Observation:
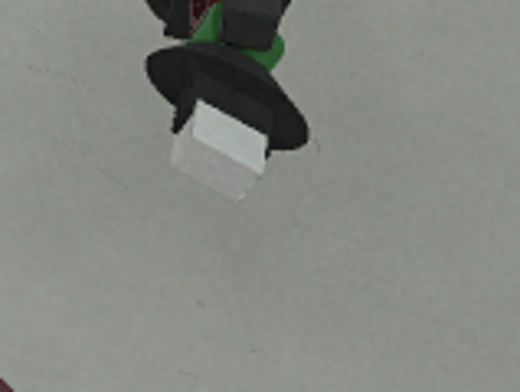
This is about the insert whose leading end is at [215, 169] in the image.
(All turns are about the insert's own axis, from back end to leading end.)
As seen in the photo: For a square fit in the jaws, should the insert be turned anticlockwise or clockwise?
anticlockwise
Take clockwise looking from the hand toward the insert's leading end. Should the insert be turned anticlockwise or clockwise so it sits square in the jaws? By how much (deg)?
17° clockwise
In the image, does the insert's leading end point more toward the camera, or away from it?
toward
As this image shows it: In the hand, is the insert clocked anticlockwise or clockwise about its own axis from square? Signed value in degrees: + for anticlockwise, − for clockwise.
-17
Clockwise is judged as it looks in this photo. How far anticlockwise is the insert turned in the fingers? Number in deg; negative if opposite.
-17
